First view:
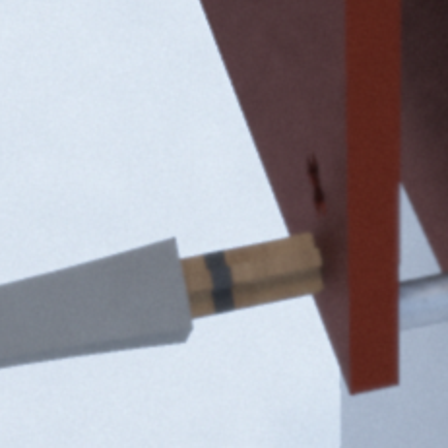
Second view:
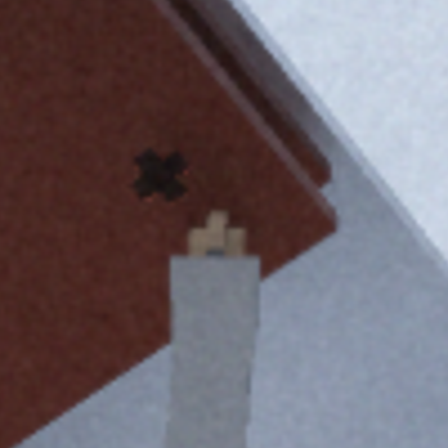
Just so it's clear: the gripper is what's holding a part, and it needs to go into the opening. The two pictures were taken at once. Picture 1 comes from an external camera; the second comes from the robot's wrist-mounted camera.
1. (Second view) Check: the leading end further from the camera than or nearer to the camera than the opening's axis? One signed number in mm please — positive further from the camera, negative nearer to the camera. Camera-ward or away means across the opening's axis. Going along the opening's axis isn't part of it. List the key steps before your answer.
The second view: leading end at (217, 235), opening at (160, 176)
The first view: leading end at (316, 262), opening at (316, 184)
Let g be the gap along the axis, d the offset away from the second view's camera, and s the offset to the right in the second view
s ≈ 7.3 mm
In the second view it looks 5.9 mm out along the axis: 0.4 g + 0.91 d - 0.05 s = 5.9
In the first view it looks 1.5 mm out along the axis: 0.98 g + 0.18 d - 0.02 s = 1.5
Solving: g = 0.5 mm, d = 6.7 mm
Final answer: +6.7
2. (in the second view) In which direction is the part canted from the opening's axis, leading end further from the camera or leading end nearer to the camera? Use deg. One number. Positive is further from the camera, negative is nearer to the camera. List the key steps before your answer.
If it were straight, the part would be seen about 26° from end-on
It's seen about 26° from end-on
Its rear end leans 26 - 26 = 0°
Final answer: 0
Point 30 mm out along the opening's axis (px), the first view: (26, 241)
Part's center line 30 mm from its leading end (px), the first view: (31, 320)
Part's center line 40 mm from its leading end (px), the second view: (208, 424)
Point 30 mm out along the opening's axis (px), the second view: (142, 300)
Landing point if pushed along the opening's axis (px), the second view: (218, 234)
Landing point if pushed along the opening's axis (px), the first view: (319, 261)
